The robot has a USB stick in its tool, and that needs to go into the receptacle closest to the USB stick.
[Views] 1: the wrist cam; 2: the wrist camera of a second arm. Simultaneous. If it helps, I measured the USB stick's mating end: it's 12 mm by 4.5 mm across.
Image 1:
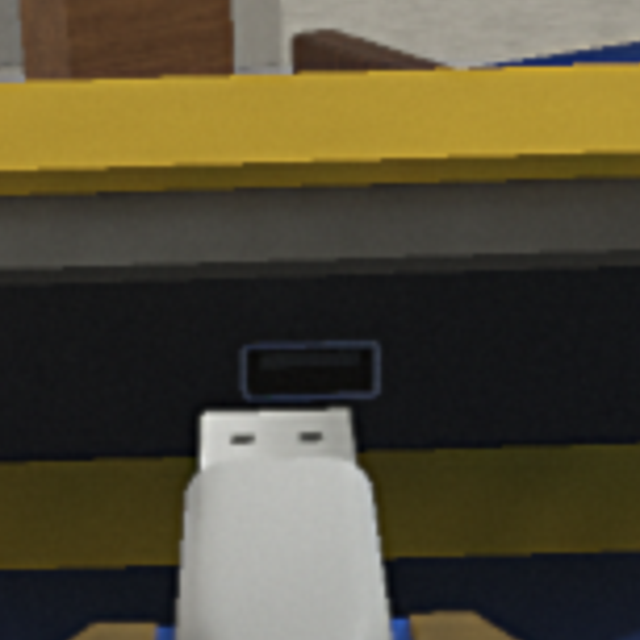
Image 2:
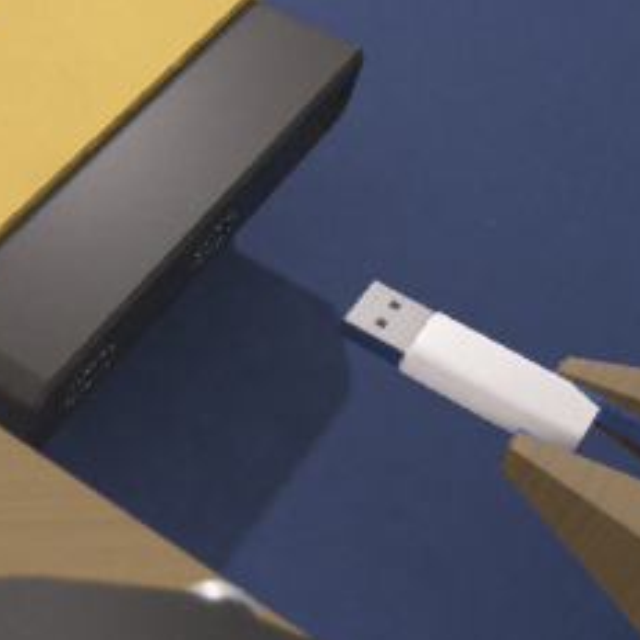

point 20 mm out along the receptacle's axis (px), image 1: (317, 453)
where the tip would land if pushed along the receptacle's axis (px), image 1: (273, 315)
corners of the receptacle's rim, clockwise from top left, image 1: (245, 349), (374, 345), (375, 392), (247, 396)
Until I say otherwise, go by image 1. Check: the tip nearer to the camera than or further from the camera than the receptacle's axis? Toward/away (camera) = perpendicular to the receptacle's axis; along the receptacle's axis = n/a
nearer
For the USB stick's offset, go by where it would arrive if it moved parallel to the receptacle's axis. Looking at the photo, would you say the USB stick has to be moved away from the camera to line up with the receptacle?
Yes
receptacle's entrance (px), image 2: (215, 238)
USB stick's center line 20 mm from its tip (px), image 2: (460, 363)
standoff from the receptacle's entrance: 29.5 mm
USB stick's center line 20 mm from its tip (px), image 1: (280, 544)
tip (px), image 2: (355, 306)
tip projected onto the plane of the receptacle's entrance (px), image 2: (212, 227)
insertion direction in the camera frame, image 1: [-0.01, -0.39, 0.92]
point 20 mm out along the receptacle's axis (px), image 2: (308, 289)
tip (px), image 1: (276, 436)
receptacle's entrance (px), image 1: (310, 371)
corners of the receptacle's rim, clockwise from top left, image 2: (234, 212), (228, 229), (196, 265), (201, 248)
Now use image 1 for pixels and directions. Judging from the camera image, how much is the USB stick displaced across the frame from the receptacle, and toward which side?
3.3 mm toward the left
